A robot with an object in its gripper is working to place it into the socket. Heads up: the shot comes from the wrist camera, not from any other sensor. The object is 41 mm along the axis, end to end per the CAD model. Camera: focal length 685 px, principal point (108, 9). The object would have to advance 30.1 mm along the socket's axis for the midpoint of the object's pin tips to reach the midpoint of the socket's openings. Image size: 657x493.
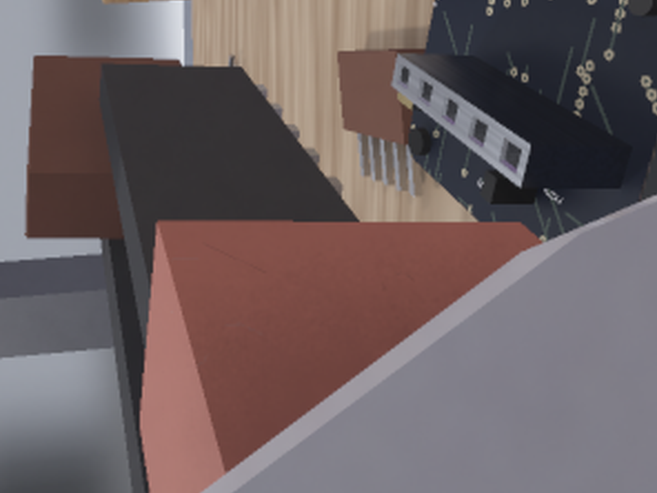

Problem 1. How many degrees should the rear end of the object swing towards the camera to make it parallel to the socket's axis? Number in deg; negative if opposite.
0
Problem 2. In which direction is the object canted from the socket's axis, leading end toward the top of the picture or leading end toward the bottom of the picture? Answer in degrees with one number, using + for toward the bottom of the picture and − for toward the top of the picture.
0
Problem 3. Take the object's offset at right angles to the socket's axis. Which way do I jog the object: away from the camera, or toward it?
away
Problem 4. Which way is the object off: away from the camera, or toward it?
toward
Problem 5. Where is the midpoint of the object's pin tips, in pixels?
(296, 134)
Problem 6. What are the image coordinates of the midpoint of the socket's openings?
(449, 110)
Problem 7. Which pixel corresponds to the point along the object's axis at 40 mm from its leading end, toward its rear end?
(36, 130)
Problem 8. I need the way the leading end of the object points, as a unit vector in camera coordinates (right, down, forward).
[0.99, 0.03, 0.10]
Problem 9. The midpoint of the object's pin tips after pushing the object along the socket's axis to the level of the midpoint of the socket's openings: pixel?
(479, 137)
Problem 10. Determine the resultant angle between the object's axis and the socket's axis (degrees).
0 deg
